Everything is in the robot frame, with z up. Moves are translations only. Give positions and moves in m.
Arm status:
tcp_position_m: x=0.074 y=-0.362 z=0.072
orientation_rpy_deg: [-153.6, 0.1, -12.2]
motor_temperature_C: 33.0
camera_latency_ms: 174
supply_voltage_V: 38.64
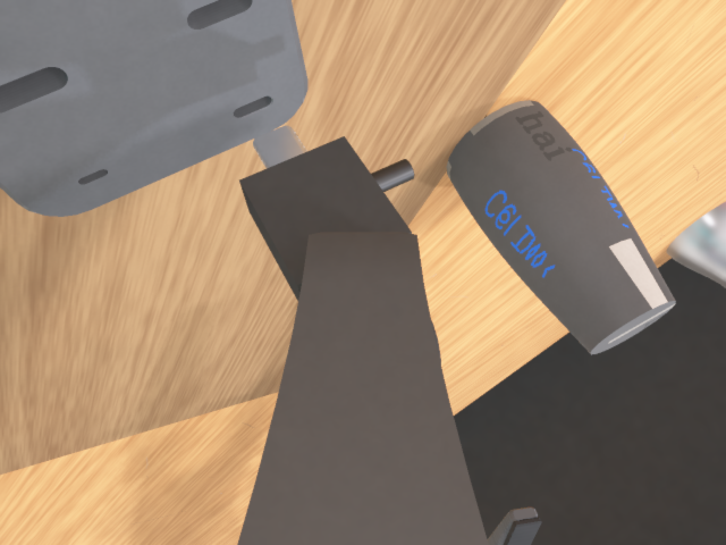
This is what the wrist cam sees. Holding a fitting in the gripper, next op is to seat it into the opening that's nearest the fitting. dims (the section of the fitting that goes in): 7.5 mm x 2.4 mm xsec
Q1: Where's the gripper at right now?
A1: x=0.074 y=-0.362 z=0.072
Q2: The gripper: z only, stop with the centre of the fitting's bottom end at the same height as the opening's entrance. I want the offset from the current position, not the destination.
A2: x=0.000 y=0.000 z=-0.012
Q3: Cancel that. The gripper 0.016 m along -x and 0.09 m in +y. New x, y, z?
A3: x=0.058 y=-0.272 z=0.072
